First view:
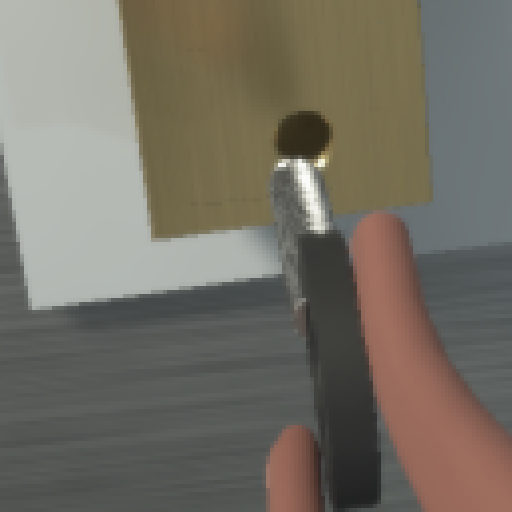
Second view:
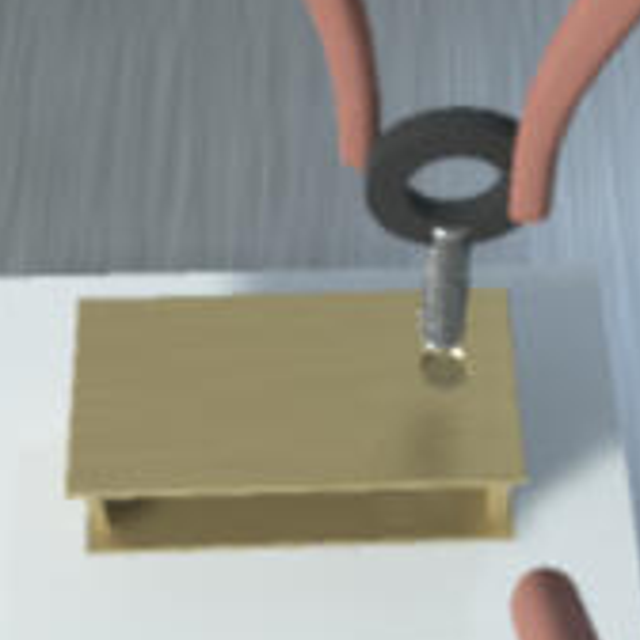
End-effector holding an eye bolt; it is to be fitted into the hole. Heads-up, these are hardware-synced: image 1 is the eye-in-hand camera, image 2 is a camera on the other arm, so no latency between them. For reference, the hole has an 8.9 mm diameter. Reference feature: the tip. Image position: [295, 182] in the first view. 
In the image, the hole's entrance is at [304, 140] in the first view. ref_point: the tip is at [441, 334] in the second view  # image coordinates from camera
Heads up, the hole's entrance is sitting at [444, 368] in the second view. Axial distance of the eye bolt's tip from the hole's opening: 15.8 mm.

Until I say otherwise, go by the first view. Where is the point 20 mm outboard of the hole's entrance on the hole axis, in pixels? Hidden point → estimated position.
[320, 202]

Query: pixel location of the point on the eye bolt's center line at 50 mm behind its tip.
[344, 403]

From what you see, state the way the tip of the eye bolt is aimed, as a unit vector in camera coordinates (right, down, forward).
[-0.13, -0.31, 0.94]

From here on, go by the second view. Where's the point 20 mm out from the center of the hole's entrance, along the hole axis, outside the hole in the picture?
[449, 308]

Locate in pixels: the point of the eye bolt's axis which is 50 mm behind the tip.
[457, 151]

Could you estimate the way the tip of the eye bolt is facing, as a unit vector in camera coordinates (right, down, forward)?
[-0.03, 0.49, 0.87]

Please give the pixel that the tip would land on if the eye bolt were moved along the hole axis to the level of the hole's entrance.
[438, 381]

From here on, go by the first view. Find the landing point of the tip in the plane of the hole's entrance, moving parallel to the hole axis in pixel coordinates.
[285, 134]

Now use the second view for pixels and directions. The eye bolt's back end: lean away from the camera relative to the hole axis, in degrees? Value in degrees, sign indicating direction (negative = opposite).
0

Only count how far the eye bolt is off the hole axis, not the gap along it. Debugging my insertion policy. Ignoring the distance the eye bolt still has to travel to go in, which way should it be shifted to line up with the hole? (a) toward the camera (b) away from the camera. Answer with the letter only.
b

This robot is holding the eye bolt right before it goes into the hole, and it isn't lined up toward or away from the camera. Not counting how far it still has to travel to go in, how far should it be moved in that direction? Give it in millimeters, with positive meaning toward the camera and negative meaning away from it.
-3.0 mm
